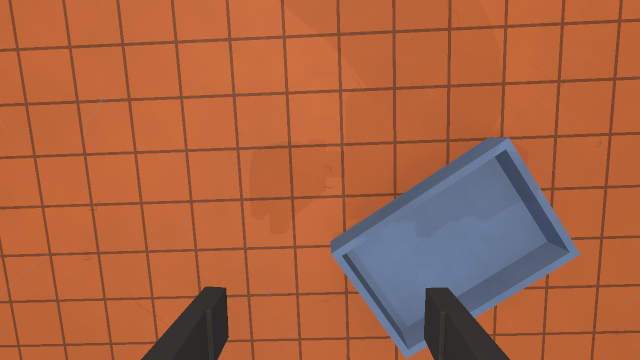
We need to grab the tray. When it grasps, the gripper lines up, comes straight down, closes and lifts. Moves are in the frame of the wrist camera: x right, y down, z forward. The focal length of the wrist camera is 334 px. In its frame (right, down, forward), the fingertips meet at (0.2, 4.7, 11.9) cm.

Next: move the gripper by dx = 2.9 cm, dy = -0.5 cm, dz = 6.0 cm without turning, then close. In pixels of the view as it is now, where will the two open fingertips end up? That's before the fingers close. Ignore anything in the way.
(311, 257) and (443, 257)

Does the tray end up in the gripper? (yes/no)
yes

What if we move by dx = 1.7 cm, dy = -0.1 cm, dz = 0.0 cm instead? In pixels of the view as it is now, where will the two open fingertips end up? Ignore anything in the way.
(274, 308) and (471, 309)

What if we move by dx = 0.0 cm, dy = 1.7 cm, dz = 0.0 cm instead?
(227, 358) and (424, 359)
